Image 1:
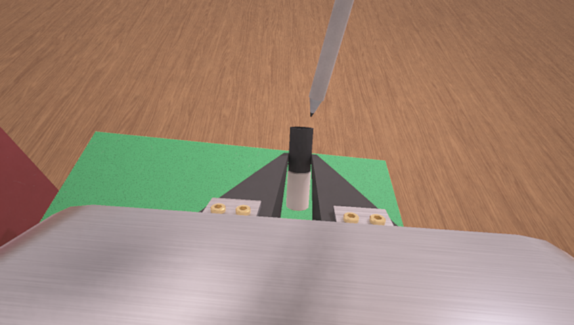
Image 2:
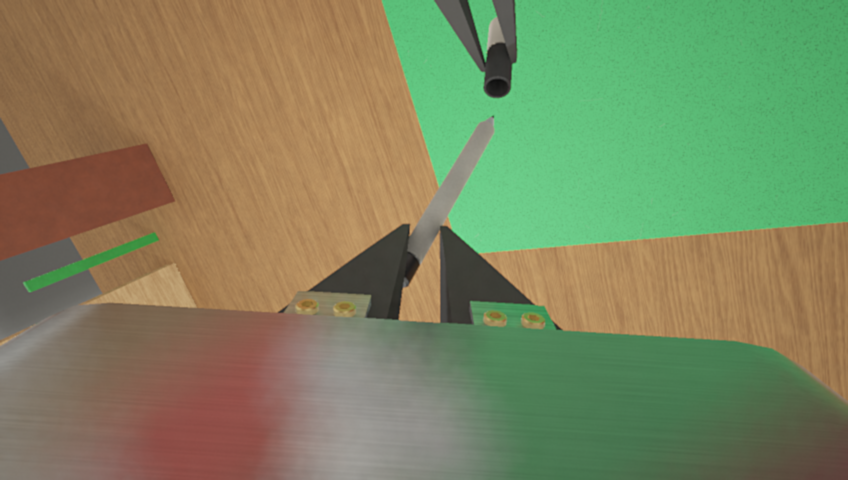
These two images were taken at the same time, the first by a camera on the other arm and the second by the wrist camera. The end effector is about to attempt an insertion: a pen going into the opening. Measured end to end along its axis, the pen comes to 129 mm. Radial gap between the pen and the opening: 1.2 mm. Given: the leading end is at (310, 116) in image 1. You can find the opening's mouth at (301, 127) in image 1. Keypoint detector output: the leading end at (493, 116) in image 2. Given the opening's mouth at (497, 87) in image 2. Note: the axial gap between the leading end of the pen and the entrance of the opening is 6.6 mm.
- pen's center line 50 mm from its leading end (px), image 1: (331, 44)
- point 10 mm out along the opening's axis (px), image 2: (496, 99)
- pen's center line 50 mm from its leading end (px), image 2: (463, 167)
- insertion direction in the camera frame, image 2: [0.15, -0.86, 0.48]
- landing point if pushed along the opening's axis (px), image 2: (494, 108)
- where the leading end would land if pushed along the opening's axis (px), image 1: (310, 126)

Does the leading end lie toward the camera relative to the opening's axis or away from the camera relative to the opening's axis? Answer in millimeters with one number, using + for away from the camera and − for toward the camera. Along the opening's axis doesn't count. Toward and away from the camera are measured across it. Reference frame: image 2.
15.7

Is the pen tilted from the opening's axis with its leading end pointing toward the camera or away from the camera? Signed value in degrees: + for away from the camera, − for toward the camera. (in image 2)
10

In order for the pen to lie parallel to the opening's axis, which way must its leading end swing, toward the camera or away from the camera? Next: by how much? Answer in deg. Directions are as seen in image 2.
toward, 10 degrees

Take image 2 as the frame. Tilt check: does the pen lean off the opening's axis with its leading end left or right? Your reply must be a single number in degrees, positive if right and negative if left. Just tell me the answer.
16

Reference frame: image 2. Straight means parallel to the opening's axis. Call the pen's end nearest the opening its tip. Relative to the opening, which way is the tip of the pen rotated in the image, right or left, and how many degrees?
Right, 16 degrees

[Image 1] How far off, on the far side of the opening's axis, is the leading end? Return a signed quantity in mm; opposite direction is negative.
14.6

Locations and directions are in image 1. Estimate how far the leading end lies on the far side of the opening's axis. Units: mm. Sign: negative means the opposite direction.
14.6
